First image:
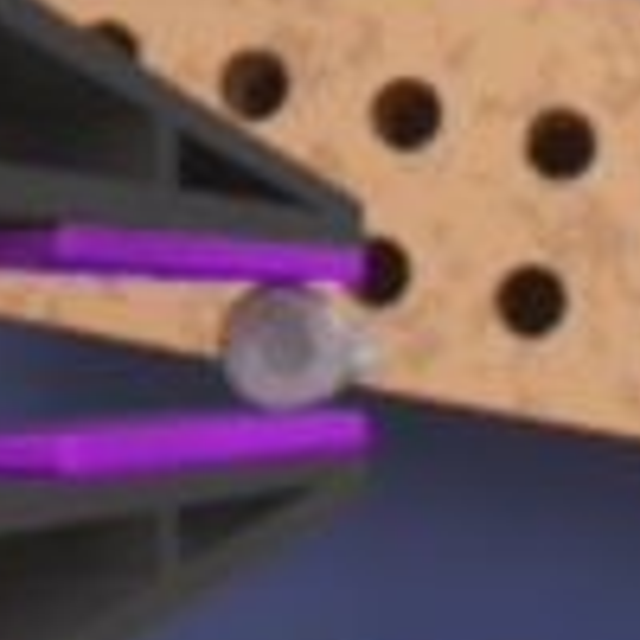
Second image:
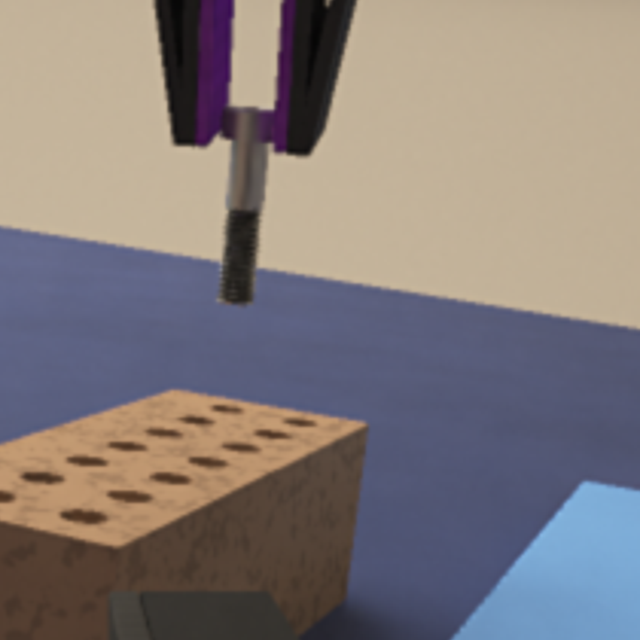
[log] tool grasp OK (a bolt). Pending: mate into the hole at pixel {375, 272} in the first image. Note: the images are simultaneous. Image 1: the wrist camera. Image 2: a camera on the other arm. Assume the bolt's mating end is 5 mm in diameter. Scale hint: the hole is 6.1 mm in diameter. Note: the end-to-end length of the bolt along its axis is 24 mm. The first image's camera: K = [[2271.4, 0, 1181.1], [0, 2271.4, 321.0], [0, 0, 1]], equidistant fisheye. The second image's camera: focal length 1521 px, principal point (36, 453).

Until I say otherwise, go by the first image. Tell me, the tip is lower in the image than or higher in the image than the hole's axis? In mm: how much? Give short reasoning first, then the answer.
Tip at (342, 348), hole at (375, 272)
Gap along the axis ≈ 24.3 mm
Pushed straight in, it lands at (378, 348)
Its miss has a component of 76.1 px down in the image
Scale that way ≈ 12.77 px/mm
Offset = 76.1 / 12.77 = 6.0 mm
Answer: 6.0 mm lower
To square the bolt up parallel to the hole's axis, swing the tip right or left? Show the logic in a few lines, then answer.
Tip at (342, 348)
20 mm back along its center line: (293, 347)
If it were straight, that would be at (304, 349)
The difference has a component of 11.4 px left
At about 16.34 px/mm, that's 11.4 / 16.34 = 0.7 mm
Its tail end leans asin(0.7 / 20) = 2° that way, so its tip points right
Answer: Left
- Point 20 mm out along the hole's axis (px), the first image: (346, 263)
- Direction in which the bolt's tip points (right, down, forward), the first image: [-0.22, 0.02, 0.98]
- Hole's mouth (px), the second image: (171, 478)
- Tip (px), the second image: (235, 302)
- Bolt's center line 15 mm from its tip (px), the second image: (246, 184)
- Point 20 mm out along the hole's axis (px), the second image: (186, 330)
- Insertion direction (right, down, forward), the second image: [-0.08, 0.97, 0.23]
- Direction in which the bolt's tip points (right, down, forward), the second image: [-0.06, 0.96, 0.26]
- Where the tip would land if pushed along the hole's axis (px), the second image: (215, 484)
